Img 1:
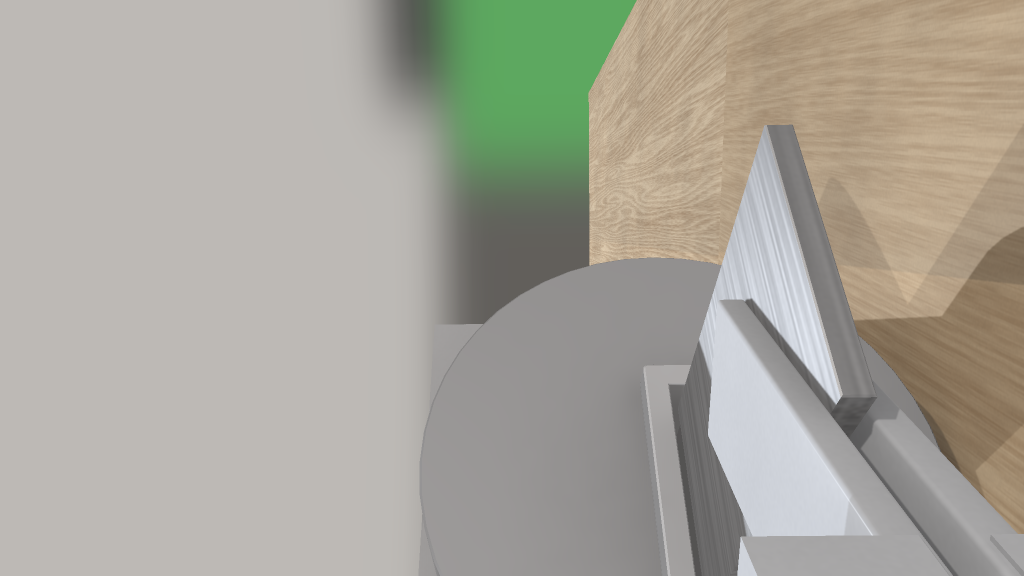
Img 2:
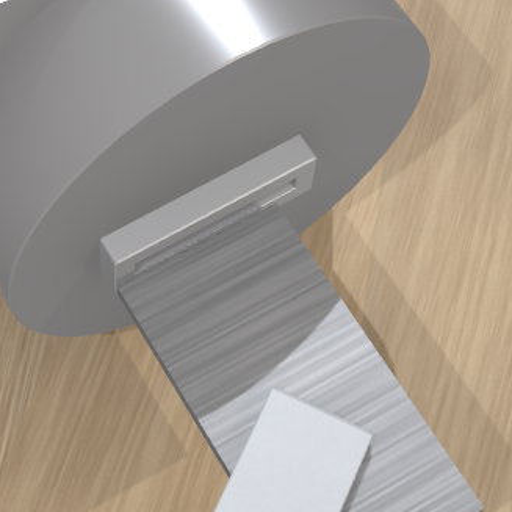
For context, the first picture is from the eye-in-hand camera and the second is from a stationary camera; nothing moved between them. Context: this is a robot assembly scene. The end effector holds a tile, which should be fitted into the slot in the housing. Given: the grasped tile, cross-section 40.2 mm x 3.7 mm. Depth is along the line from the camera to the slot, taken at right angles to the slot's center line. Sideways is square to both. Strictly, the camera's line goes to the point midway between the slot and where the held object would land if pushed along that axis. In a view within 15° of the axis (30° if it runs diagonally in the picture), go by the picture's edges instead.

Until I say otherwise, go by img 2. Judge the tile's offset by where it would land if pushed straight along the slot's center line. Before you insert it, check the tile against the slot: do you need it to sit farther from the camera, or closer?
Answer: Farther
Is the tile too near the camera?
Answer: Yes
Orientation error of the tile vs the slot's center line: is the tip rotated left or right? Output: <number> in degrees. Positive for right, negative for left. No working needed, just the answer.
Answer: 1
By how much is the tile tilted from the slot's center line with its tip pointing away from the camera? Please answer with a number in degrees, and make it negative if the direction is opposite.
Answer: 0
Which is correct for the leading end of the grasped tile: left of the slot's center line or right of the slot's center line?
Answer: Left
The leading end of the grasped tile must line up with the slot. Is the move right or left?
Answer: Right
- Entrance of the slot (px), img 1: (694, 475)
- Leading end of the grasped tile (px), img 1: (700, 502)
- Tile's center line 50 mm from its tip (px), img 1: (760, 365)
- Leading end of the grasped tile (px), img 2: (197, 247)
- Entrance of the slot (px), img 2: (217, 225)
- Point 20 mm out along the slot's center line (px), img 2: (266, 298)
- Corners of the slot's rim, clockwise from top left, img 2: (135, 263), (297, 177), (295, 188), (135, 274)
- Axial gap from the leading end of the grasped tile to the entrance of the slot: 2.5 mm
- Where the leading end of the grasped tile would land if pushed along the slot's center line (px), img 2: (191, 238)
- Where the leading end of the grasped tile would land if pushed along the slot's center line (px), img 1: (698, 507)
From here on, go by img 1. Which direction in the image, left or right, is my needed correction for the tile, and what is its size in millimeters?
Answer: Left, 2.9 mm
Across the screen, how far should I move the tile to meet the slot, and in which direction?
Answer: 2.9 mm to the left
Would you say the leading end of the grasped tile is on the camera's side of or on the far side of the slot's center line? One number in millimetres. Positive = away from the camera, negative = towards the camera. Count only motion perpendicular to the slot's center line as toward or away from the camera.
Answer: -6.0
